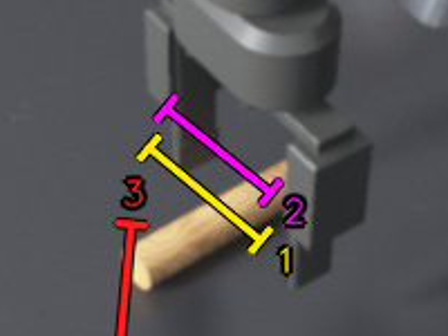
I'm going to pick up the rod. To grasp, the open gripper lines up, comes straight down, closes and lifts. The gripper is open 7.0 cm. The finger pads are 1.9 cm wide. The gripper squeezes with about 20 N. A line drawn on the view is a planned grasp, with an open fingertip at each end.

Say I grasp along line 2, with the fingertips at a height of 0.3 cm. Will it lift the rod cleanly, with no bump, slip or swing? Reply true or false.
false
